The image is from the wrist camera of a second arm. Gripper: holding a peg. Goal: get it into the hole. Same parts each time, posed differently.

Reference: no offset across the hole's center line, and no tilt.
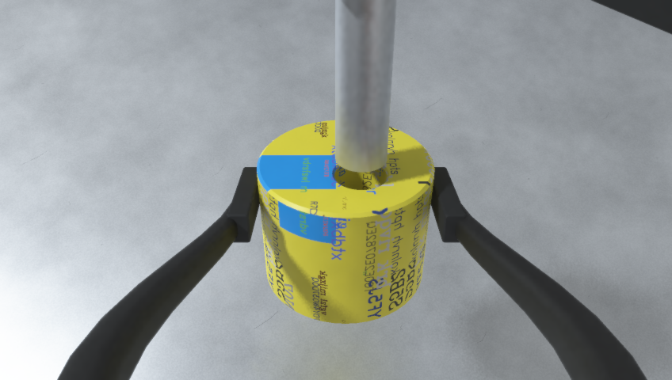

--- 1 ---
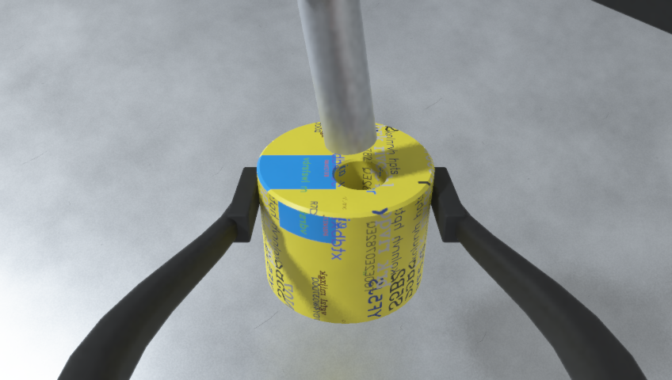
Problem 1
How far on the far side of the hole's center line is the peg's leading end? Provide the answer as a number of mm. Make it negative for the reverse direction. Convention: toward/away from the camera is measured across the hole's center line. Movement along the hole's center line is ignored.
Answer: 1
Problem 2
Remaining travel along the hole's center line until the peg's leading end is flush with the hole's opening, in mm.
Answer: 11 mm

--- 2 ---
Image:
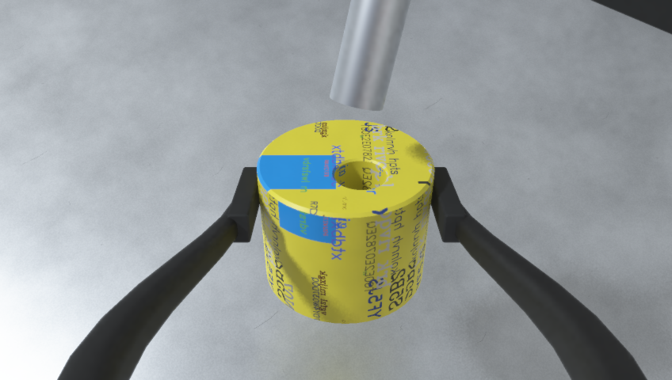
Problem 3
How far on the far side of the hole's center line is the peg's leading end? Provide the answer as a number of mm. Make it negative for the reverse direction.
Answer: 1
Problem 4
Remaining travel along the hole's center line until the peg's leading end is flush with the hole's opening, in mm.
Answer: 22 mm
